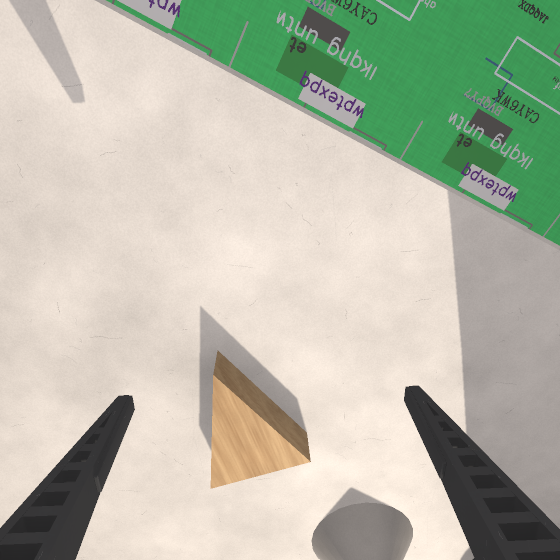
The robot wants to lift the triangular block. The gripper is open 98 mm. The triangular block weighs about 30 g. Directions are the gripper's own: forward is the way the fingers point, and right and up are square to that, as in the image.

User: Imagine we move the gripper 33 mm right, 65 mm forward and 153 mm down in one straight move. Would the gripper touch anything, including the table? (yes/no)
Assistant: no

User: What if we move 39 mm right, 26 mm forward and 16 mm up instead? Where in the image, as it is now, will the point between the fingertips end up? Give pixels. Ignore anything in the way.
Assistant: (364, 321)

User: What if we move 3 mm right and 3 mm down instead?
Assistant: (277, 403)

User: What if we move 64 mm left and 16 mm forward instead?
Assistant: (105, 376)

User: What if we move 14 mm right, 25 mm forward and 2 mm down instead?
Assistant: (301, 361)
